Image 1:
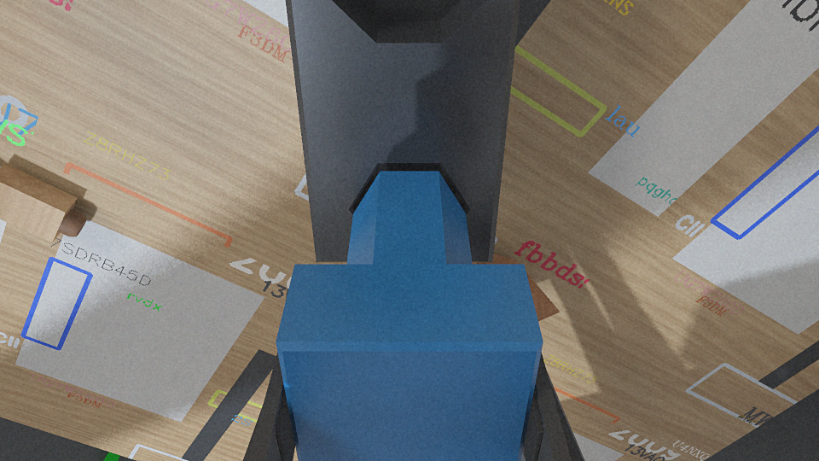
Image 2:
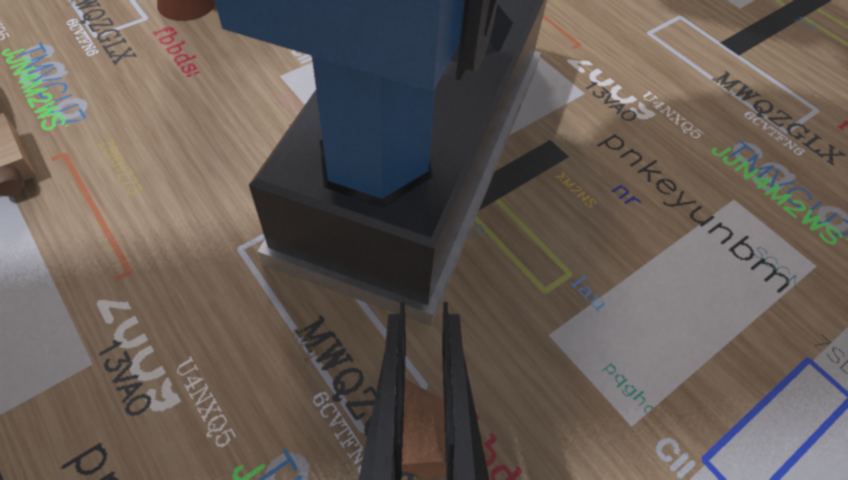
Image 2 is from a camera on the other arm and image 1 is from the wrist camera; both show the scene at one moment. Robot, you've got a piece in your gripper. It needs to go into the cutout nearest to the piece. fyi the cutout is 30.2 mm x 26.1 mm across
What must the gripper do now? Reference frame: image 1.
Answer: It's lined up and straight, so slide it straight in.
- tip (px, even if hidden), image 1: (409, 210)
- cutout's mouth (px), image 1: (409, 209)
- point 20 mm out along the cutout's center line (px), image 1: (409, 256)
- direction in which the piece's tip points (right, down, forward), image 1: [0.00, -0.59, 0.81]
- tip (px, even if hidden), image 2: (375, 157)
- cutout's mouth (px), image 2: (375, 158)
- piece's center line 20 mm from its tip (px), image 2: (373, 99)
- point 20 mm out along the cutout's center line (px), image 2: (373, 101)
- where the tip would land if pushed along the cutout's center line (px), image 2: (375, 158)
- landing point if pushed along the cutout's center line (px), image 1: (409, 209)
